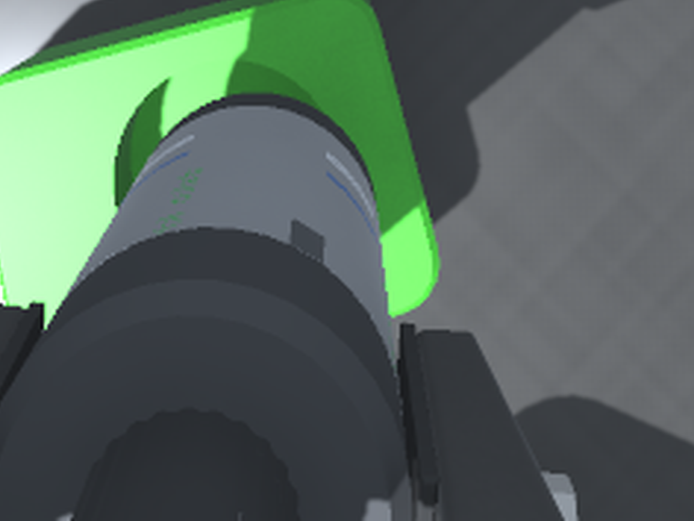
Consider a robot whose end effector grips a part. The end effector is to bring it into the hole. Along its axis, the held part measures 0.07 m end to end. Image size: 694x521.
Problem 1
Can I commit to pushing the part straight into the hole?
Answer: No. Move the part 6 mm to the left and 1 mm toward the viewer. Then slide it straight in.
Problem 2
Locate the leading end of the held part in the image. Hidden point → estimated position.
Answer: (257, 209)
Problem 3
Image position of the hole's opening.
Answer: (227, 177)
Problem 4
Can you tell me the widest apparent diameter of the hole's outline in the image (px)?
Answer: 238 px
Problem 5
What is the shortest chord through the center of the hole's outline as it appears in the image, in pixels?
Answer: 227 px
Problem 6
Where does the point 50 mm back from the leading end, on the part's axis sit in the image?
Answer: (205, 449)
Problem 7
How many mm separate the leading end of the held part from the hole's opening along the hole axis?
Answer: 8 mm
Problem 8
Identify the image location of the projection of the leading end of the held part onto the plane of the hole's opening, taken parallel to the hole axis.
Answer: (261, 189)
